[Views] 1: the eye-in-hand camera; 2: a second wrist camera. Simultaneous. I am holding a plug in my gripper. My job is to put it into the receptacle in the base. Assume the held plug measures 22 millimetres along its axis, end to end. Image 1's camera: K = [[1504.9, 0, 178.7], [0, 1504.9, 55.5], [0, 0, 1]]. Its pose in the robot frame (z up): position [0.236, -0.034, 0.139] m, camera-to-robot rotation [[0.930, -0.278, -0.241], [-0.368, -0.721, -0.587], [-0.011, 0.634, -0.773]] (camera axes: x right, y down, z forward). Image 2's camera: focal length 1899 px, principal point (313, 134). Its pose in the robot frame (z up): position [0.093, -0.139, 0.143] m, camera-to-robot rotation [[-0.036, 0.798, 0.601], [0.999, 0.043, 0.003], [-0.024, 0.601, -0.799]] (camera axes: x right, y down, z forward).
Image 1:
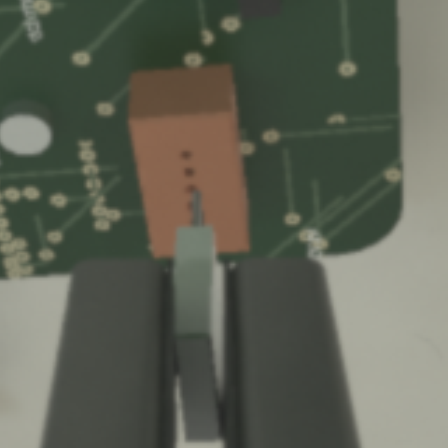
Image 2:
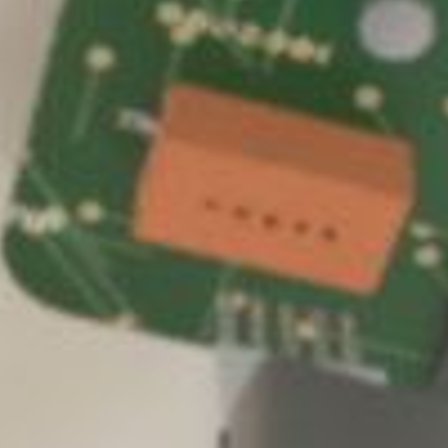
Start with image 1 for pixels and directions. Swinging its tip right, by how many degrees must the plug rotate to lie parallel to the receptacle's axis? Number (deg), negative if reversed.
-1

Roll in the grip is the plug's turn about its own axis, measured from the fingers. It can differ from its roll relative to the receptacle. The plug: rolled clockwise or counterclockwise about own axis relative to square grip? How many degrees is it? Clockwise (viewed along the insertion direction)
4° counterclockwise

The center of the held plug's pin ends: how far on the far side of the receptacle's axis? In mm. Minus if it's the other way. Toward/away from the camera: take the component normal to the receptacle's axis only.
-2.2

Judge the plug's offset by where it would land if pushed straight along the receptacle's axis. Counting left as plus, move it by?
1.1 mm

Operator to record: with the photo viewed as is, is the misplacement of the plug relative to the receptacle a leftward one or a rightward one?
Rightward

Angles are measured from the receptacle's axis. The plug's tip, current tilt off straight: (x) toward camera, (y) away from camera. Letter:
y

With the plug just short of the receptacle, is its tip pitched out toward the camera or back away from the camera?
Back away from the camera
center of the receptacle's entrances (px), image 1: (191, 190)
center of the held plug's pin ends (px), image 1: (201, 232)
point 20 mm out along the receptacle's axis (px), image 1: (190, 333)
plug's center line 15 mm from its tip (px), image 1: (199, 334)
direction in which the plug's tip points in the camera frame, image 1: [0.03, -0.54, 0.84]
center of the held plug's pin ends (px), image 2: (286, 307)
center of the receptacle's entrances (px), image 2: (270, 221)
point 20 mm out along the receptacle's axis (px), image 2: (259, 392)
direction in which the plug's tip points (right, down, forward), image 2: [-0.09, -0.62, 0.78]
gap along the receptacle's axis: 8.5 mm
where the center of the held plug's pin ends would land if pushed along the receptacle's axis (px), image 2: (290, 239)
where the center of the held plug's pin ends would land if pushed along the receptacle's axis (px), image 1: (201, 175)

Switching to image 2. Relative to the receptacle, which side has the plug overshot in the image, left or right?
Right

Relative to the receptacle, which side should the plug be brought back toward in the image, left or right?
Left

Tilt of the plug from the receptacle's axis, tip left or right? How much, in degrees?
6° left
